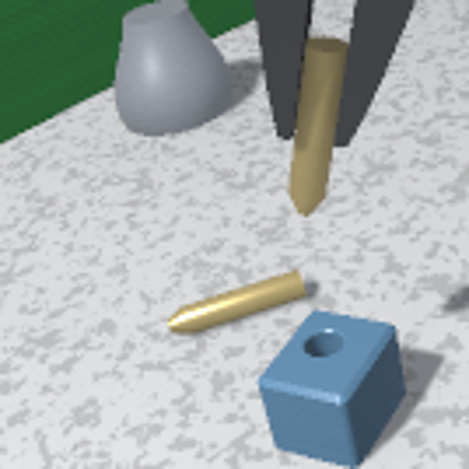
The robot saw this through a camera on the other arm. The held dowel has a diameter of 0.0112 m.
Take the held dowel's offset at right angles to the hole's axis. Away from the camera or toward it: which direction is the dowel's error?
Away from the camera.
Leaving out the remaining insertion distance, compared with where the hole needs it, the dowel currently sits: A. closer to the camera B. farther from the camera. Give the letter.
B
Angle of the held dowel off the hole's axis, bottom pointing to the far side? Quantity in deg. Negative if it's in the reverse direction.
4
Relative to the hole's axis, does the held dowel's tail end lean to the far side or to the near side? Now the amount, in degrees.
Near side, 4°
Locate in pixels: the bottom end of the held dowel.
(304,211)
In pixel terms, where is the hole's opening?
(323,343)
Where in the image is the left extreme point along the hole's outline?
(303,347)
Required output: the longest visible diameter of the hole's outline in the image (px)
40 px
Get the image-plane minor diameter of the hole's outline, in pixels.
25 px
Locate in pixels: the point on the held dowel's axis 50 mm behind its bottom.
(326,53)
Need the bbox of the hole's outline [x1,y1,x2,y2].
[303, 330, 343, 356]
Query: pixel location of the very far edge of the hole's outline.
(321,331)
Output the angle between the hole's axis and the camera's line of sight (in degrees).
52°
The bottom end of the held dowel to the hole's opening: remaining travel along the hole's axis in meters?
0.0438 m
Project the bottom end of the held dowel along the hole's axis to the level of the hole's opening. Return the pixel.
(328,330)
